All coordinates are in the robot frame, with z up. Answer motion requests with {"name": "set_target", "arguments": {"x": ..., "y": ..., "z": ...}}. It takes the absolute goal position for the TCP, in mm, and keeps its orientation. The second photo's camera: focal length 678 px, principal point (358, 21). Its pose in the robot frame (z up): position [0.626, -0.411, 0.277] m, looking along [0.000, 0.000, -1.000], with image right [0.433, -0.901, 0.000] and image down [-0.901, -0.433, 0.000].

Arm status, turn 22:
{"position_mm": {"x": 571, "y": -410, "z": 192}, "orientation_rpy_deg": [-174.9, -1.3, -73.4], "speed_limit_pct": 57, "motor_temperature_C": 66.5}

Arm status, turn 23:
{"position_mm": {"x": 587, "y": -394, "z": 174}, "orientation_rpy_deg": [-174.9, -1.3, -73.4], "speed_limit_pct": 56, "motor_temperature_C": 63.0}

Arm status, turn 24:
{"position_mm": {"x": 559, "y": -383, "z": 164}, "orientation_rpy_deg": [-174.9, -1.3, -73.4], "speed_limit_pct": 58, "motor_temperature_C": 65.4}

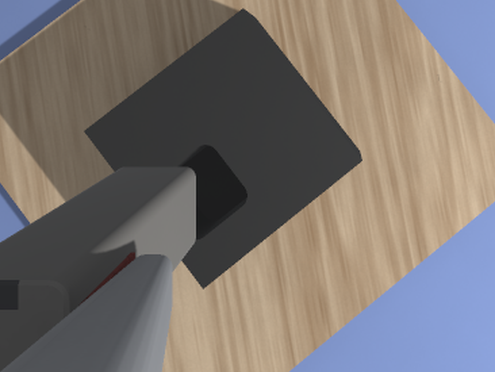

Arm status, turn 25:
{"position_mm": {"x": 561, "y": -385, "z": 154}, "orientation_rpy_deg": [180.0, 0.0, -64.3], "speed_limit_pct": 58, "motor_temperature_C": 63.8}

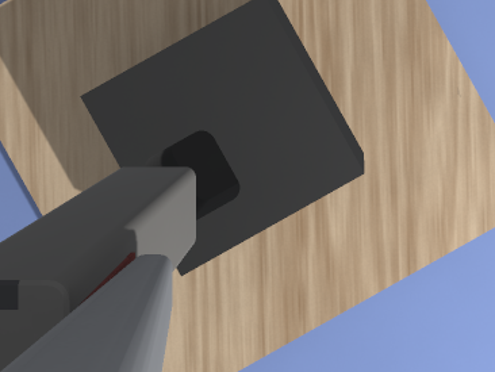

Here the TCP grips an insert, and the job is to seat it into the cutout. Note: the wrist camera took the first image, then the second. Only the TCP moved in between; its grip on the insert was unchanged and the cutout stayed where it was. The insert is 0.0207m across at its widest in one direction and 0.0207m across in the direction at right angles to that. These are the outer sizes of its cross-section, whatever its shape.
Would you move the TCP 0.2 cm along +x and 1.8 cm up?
{"name": "set_target", "arguments": {"x": 563, "y": -385, "z": 172}}
